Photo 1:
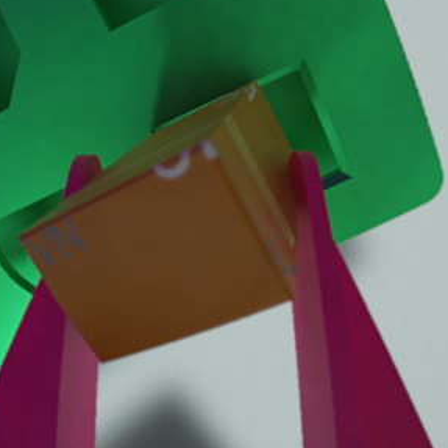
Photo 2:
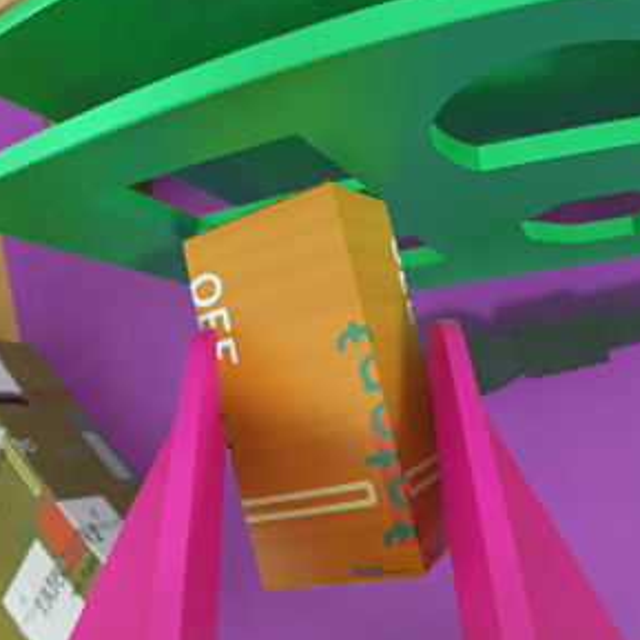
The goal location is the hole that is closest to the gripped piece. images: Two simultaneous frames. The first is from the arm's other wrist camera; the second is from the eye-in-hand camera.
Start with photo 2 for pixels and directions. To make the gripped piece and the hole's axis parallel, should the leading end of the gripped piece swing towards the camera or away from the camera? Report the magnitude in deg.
3° away

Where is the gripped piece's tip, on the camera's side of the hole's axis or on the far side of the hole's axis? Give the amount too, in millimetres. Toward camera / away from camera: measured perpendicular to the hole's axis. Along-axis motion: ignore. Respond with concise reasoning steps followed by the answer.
Photo 2: leading end at [285, 217], hole at [236, 198]
Photo 1: leading end at [222, 148], hole at [254, 154]
Let g be the gap along the axis, d the offset away from photo 2's camera, and s the offset to the right in photo 2
s ≈ 8.1 mm
In photo 2 it looks 3.8 mm out along the axis: 0.94 g + 0.35 d - 0.01 s = 3.8
In photo 1 it looks -3.1 mm out along the axis: 0.32 g - 0.91 d - 0.27 s = -3.1
Solving: g = 3.3 mm, d = 2.2 mm
Final answer: 2.2 mm to the far side

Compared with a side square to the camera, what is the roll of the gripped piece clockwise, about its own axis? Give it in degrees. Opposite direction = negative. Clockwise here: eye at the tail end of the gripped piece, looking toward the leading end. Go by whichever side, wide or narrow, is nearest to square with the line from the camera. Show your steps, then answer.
Across its leading end, its midline runs from [221, 242] to [355, 191]
Square to the camera, that would run from [206, 236] to [363, 200]
So it's rolled about 28° counterclockwise
Final answer: -28

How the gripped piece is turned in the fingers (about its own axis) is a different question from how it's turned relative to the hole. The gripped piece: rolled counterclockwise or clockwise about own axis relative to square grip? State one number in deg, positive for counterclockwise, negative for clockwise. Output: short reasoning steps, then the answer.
Across its leading end, its midline runs from [221, 242] to [355, 191]
Square in the fingers, that would run from [206, 236] to [363, 200]
So it's rolled about 28° counterclockwise
Final answer: +28

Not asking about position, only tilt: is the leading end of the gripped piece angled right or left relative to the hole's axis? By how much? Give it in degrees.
9° left

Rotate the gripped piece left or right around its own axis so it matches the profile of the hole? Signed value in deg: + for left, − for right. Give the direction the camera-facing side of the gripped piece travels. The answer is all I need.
-3

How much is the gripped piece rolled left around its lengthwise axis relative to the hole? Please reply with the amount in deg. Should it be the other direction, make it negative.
+3
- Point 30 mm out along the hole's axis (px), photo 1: [265, 205]
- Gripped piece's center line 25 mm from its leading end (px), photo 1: [202, 180]
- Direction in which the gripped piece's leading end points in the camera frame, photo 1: [0.18, -0.25, 0.95]
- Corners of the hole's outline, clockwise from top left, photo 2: [99, 201], [291, 141], [367, 198], [198, 238]
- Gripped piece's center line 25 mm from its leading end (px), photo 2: [318, 359]
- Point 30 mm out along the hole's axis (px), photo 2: [246, 374]
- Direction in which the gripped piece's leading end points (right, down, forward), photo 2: [-0.23, -0.97, 0.07]
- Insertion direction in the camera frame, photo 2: [-0.08, -0.99, 0.14]
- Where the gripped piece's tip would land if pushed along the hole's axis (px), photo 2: [283, 199]
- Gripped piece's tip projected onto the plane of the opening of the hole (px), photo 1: [222, 143]

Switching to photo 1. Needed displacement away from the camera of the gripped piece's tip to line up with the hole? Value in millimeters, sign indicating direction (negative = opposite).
+3.7

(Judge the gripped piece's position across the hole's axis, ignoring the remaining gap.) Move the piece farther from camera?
Yes
